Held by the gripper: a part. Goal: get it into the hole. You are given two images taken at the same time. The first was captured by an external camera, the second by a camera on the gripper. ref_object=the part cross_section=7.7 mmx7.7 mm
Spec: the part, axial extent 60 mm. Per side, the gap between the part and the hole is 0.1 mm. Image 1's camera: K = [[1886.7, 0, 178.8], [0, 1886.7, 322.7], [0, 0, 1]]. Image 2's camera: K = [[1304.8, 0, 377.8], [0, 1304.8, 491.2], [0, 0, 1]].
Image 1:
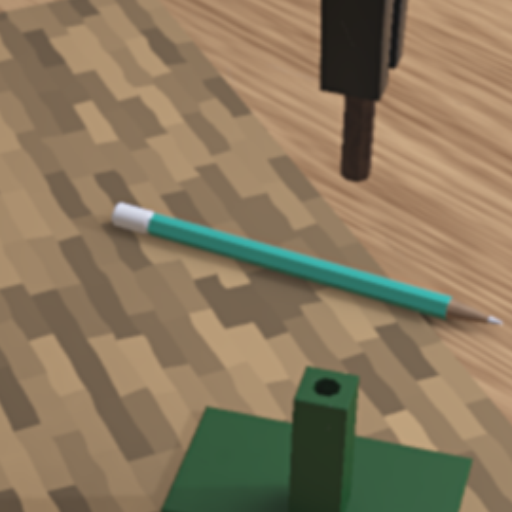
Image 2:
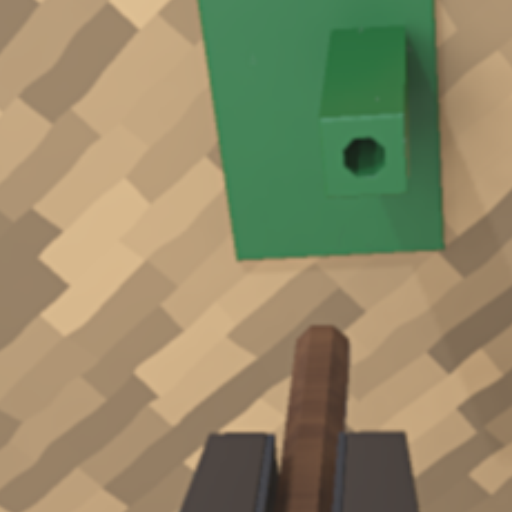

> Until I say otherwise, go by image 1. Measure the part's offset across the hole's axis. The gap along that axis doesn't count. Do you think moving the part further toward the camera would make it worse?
No
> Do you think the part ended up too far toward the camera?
No
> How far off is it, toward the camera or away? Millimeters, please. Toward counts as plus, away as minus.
-3 mm
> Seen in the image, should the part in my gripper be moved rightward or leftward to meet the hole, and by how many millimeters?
Leftward, 4 mm
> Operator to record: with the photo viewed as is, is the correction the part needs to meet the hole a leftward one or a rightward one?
Leftward
